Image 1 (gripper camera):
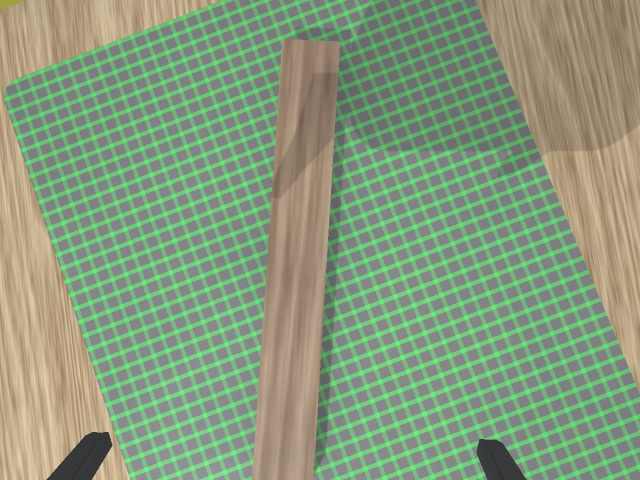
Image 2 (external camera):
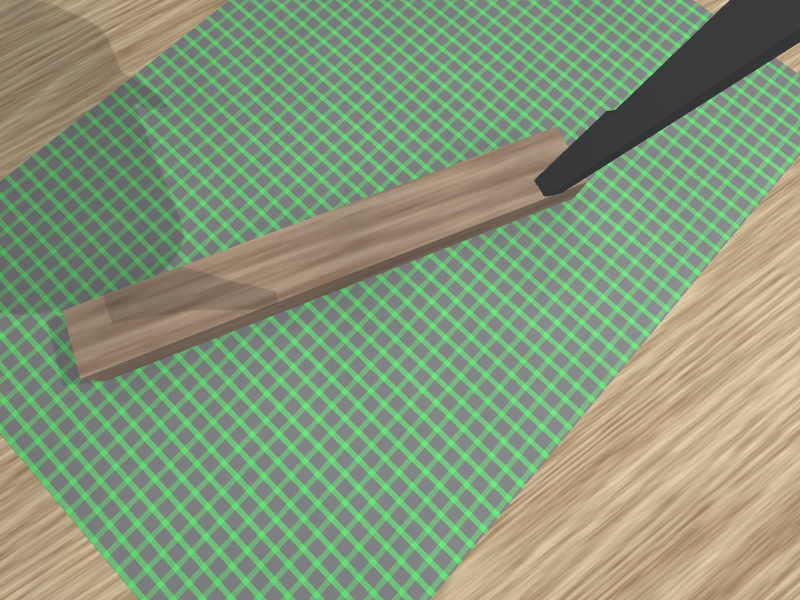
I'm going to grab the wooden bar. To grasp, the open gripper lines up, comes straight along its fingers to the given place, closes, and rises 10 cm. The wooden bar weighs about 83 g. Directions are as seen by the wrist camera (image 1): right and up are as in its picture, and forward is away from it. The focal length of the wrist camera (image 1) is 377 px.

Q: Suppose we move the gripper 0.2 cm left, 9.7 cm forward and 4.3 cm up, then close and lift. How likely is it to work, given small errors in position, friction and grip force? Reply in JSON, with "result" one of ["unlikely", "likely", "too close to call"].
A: {"result": "too close to call"}
